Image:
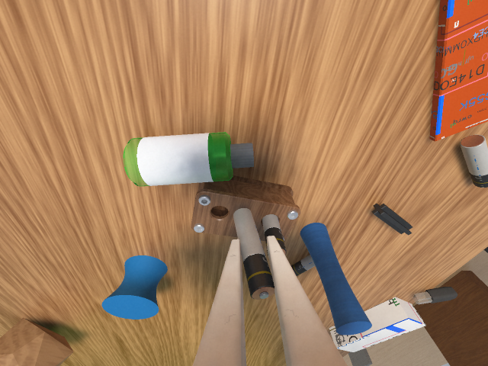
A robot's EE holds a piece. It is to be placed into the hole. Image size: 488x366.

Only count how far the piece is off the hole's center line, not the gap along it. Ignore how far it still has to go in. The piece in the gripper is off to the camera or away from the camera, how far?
To the camera, 8.0 mm.
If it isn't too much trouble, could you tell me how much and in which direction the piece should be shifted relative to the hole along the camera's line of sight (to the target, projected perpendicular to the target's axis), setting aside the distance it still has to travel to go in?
8.0 mm away from the camera
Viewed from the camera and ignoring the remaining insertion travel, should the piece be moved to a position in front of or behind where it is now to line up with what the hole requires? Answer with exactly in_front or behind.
behind
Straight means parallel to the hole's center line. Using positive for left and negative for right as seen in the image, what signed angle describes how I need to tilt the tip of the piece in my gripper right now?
-9°
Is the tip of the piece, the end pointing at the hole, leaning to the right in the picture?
No
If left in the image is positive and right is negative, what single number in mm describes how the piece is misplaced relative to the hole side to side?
-13.4 mm
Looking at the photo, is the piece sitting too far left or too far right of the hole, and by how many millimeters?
Too far right, 13.4 mm
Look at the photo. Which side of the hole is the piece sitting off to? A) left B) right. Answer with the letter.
B
